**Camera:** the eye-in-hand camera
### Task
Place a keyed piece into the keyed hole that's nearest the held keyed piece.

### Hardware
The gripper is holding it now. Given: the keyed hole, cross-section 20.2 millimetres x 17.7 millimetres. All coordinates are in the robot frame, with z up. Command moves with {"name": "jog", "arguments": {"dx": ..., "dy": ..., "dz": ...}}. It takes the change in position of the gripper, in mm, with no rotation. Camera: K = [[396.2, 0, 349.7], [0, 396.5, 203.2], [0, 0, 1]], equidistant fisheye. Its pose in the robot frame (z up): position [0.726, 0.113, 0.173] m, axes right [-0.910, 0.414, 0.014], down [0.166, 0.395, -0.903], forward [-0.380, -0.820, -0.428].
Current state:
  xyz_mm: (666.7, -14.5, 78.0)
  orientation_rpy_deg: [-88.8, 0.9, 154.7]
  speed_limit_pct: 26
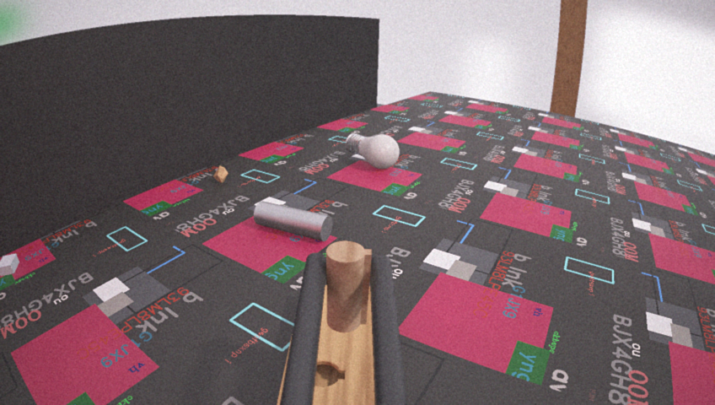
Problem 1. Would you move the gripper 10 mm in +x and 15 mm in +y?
{"name": "jog", "arguments": {"dx": 10.0, "dy": 15.0, "dz": 0.0}}
